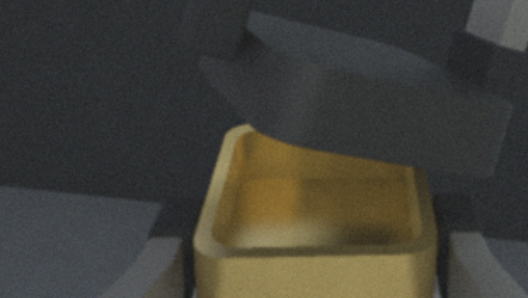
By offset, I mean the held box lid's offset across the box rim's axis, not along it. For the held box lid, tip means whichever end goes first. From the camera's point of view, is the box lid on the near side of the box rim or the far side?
The far side.

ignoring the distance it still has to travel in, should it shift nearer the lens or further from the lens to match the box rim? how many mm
nearer the lens, 2.2 mm

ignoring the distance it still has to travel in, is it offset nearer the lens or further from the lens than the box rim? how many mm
further from the lens, 2.2 mm

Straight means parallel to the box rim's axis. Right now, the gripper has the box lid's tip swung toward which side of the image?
Left

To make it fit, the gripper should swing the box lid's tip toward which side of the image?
Right

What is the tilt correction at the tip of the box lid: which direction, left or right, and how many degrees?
Right, 15.7°

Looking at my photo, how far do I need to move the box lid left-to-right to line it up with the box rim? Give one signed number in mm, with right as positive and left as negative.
-3.1 mm

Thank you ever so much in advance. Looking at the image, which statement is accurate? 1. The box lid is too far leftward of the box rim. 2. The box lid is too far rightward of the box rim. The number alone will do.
2

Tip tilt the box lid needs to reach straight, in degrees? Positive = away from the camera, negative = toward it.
+13.0°

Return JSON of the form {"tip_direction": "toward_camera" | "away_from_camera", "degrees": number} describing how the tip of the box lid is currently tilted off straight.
{"tip_direction": "toward_camera", "degrees": 13.0}

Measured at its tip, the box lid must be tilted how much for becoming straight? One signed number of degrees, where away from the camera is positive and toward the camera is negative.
+13.0°
